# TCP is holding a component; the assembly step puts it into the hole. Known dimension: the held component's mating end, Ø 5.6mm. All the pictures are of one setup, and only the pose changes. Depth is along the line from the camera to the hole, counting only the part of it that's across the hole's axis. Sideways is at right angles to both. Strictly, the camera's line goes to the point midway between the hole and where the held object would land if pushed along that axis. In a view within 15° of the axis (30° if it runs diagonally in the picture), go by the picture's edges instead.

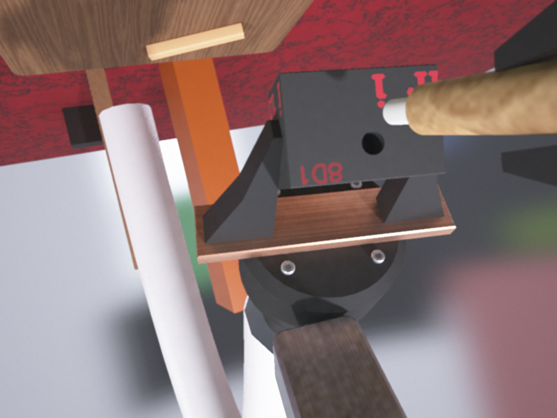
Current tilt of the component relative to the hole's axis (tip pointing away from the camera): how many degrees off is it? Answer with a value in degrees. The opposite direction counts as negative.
-8
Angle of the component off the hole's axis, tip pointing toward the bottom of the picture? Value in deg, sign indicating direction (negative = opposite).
-12
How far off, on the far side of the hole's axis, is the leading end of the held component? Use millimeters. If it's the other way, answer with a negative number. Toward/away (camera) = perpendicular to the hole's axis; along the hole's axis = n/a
+2

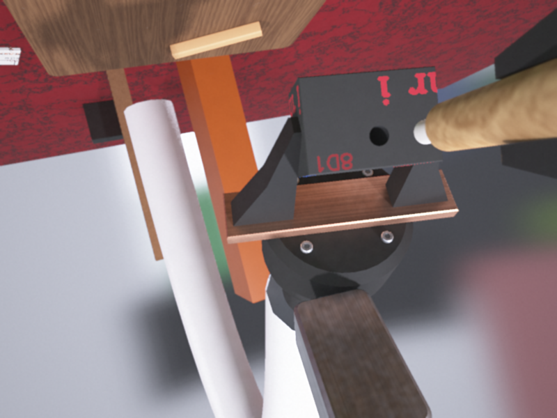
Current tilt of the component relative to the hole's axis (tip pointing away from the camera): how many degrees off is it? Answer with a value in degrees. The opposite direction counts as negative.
+1
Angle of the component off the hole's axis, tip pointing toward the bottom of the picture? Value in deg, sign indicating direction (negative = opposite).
-1
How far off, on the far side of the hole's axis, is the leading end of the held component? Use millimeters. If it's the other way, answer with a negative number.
0

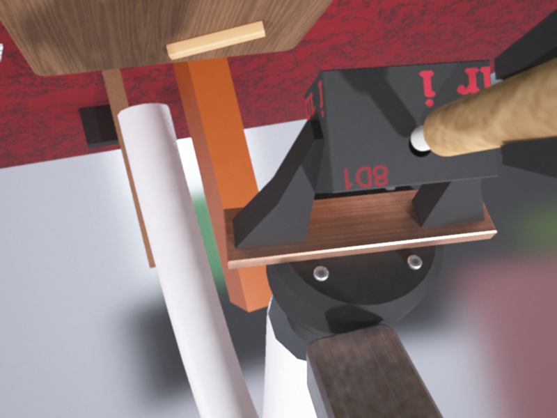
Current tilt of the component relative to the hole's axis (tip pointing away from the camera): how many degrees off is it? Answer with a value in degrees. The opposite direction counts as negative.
0
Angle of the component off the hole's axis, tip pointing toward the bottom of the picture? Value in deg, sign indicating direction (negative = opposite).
0
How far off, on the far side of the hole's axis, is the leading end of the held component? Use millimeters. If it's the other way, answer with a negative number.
-1

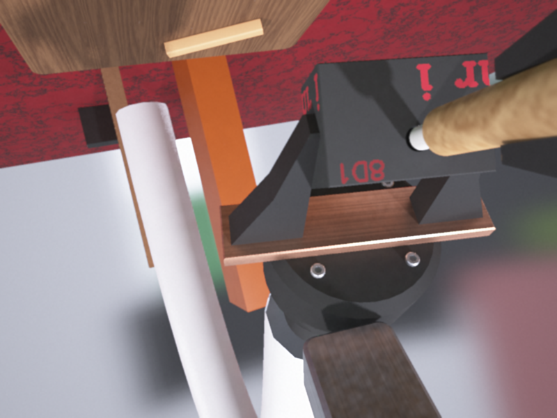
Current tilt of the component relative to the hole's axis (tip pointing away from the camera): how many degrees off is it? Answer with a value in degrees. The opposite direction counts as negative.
0
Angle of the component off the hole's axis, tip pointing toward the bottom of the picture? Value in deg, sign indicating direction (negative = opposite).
0
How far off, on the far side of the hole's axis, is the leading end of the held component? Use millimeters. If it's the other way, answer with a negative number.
0
